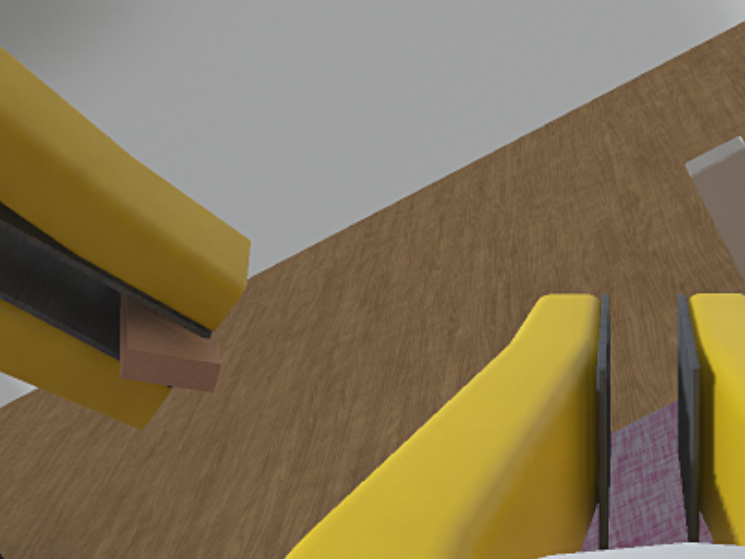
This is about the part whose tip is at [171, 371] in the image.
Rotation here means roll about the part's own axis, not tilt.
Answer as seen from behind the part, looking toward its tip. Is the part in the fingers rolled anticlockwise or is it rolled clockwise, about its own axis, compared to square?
Clockwise

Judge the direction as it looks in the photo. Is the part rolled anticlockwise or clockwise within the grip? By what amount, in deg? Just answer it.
18.2 degrees anticlockwise

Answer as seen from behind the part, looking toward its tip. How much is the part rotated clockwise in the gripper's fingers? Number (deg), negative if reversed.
18.2

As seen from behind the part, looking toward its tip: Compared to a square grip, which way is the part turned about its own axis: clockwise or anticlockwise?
Clockwise
